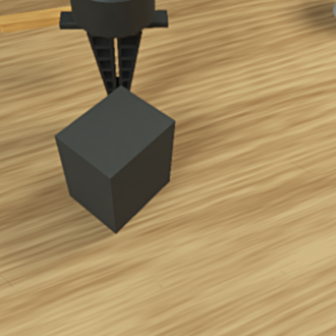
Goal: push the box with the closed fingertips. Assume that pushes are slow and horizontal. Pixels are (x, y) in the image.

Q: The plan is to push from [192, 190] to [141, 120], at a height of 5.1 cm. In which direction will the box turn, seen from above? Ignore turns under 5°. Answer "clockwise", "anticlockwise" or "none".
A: anticlockwise
